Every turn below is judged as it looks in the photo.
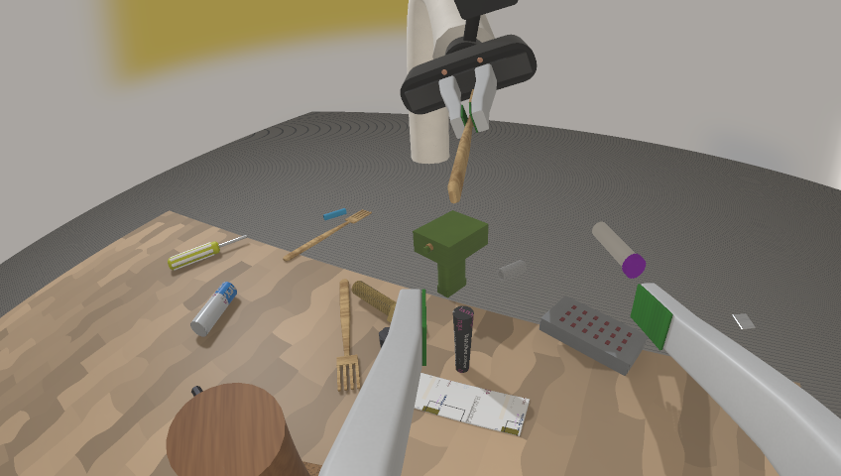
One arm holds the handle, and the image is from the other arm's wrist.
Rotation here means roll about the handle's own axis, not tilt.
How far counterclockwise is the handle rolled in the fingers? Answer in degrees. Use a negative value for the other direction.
-11

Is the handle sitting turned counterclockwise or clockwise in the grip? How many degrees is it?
11 deg clockwise
